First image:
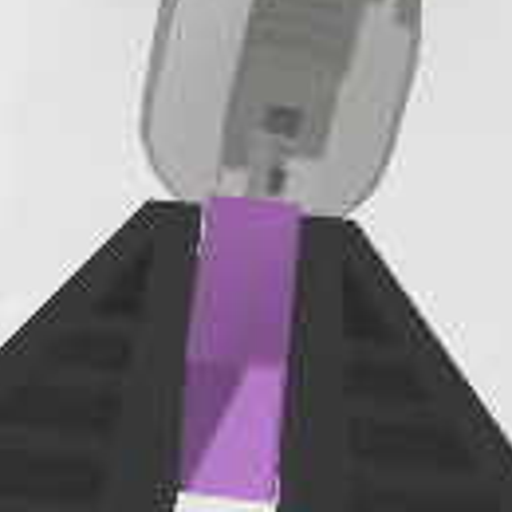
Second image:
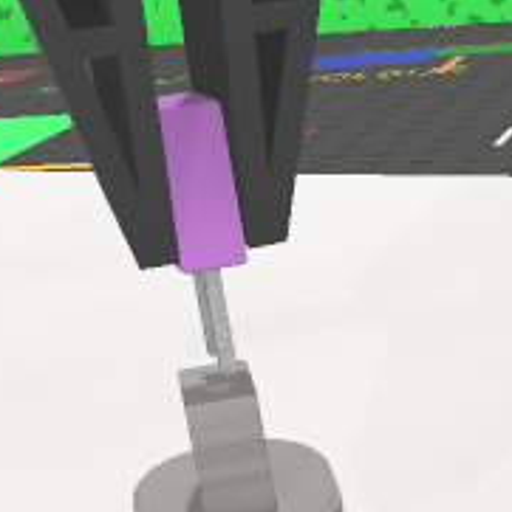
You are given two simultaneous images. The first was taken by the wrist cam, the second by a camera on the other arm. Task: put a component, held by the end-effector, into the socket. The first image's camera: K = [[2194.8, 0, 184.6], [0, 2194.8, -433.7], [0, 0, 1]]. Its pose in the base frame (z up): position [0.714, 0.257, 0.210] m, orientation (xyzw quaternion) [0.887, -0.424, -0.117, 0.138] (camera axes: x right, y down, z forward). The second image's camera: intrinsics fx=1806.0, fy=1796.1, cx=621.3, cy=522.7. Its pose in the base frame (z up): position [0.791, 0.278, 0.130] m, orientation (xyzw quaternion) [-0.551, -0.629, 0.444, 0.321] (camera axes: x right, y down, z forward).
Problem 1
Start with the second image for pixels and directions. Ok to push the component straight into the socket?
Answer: No. Swing the component's back end 4 degrees toward the camera, pivoting on its tip. Turn it 8 degrees clockwise, as seen from its back end. Shift the component 1.0 mm left. Then slide it straight in.
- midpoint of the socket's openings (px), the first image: (274, 153)
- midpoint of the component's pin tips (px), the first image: (259, 168)
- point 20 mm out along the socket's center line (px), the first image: (257, 341)
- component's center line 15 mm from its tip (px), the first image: (242, 319)
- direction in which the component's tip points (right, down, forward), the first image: [0.10, -0.40, 0.91]
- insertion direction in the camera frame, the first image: [0.09, -0.34, 0.93]
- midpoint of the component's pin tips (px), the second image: (222, 359)
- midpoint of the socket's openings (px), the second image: (216, 381)
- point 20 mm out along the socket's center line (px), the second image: (177, 177)
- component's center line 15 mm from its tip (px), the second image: (193, 204)
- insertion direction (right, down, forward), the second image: [0.09, 0.91, 0.40]
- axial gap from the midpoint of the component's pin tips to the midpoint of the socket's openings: 2.2 mm
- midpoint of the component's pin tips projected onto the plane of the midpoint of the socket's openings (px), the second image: (226, 380)
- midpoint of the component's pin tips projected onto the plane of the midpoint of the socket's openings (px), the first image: (261, 150)

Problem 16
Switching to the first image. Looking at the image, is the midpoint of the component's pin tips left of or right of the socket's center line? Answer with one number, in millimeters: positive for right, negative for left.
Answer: -1.0

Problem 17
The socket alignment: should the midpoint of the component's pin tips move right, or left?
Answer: right

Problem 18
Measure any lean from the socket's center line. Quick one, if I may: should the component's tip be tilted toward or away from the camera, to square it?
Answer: Away

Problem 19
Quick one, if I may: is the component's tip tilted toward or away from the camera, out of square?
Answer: Toward
